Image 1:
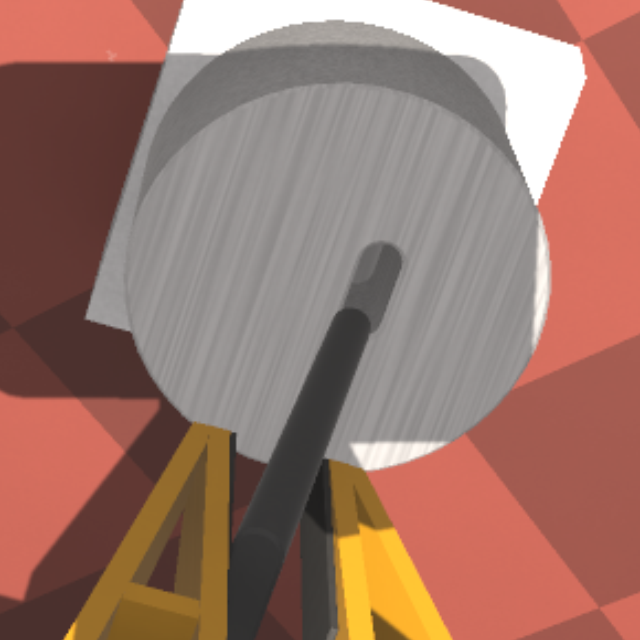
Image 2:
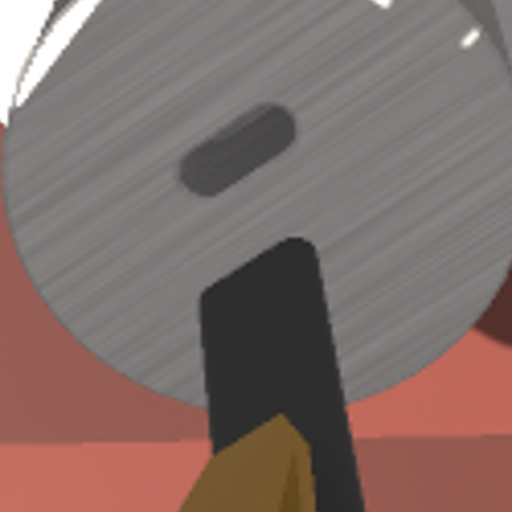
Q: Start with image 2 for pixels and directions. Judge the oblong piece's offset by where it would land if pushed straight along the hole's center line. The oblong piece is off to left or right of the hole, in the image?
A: Right
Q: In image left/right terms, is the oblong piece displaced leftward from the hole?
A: No
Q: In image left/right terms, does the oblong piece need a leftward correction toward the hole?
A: Yes
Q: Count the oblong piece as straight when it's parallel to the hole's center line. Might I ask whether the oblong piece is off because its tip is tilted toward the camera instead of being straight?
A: Yes
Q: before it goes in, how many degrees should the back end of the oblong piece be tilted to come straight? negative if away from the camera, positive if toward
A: +10.1°
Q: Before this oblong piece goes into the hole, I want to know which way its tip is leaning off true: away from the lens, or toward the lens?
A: Toward the lens
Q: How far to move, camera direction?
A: 3.6 mm toward the camera.
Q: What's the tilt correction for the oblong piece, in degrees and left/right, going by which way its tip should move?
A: 7.7° right
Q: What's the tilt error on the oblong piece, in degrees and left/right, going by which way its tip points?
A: 7.7° left
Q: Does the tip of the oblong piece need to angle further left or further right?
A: Further right
